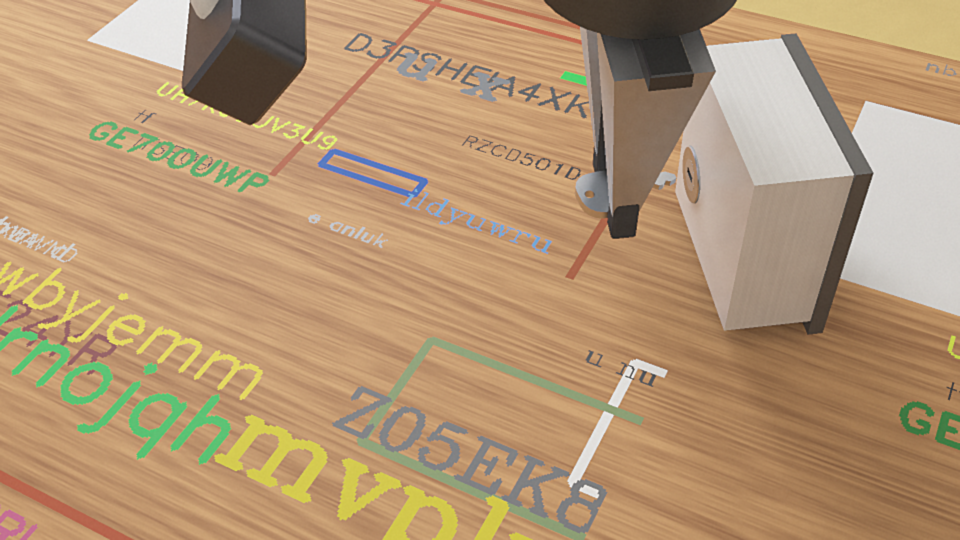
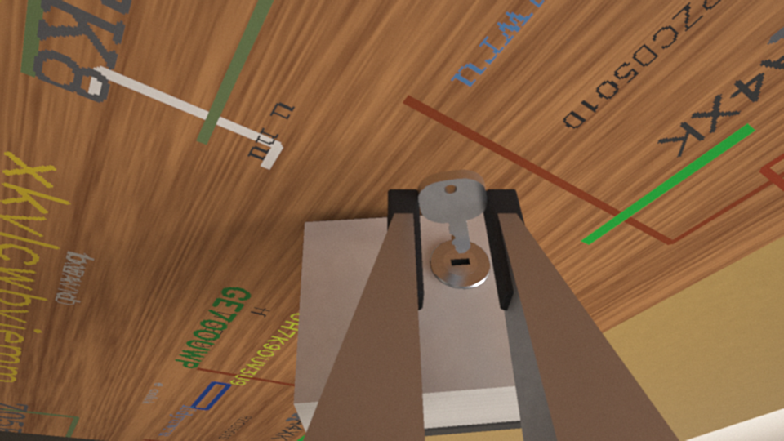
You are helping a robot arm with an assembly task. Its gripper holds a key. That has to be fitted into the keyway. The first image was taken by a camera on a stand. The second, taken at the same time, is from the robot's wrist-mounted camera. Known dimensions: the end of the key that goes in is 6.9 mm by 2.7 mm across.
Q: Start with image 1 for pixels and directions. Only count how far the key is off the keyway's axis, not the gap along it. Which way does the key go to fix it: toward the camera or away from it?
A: Toward the camera, 0.7 mm.

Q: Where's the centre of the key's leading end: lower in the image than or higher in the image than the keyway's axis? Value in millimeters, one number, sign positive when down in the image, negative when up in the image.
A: 0.8

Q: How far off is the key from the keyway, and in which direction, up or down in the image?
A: 0.8 mm down

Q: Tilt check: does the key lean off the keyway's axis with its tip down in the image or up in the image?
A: Up

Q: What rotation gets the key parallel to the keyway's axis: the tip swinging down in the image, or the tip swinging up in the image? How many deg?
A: 6.1 degrees down

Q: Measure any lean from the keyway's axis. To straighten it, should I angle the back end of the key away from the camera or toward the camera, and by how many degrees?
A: Away from the camera, 11.6 degrees

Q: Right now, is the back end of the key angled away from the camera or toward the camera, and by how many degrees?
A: Toward the camera, 11.6 degrees
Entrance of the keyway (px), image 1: (689, 174)
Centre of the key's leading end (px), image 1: (674, 178)
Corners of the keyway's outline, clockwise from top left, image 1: (688, 165), (692, 177), (691, 183), (687, 171)
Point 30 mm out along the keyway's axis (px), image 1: (615, 182)
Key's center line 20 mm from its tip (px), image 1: (629, 188)
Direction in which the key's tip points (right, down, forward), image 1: [0.95, -0.22, 0.24]
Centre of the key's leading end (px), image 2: (461, 250)
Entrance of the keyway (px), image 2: (460, 262)
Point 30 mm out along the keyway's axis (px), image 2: (470, 207)
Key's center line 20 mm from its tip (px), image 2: (455, 217)
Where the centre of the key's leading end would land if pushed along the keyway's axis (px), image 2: (459, 259)
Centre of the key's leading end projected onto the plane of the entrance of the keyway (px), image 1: (689, 176)

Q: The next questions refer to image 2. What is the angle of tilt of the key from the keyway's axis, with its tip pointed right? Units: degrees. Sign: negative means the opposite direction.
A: 10.9

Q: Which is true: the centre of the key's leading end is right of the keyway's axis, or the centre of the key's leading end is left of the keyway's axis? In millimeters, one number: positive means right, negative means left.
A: -0.4
